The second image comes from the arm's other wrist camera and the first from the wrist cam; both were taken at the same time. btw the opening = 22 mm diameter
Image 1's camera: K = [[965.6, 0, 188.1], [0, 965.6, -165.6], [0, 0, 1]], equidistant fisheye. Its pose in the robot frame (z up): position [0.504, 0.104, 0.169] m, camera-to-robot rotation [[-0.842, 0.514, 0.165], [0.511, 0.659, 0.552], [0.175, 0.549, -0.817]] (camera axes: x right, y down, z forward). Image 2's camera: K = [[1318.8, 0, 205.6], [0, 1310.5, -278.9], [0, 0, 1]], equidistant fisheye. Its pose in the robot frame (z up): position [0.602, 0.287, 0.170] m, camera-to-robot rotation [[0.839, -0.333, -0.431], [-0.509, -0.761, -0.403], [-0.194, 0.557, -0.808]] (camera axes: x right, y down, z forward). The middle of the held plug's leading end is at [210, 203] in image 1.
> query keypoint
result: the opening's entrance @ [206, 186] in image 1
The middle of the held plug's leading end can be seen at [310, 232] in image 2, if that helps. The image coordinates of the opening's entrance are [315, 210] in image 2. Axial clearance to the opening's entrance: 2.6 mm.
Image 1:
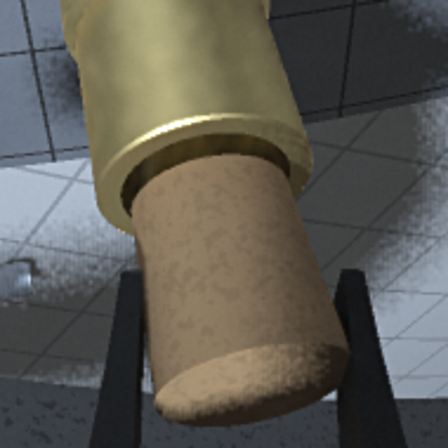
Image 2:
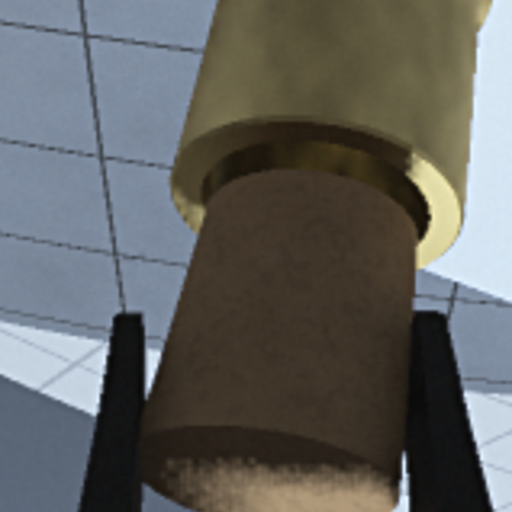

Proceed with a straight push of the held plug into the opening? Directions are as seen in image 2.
Yes. It's lined up and straight, so slide it straight in.
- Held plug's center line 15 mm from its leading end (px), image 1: [234, 304]
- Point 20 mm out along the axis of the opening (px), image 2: [281, 393]
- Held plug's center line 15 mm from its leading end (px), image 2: [285, 369]
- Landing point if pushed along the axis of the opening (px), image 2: [314, 210]
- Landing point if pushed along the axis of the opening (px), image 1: [206, 186]
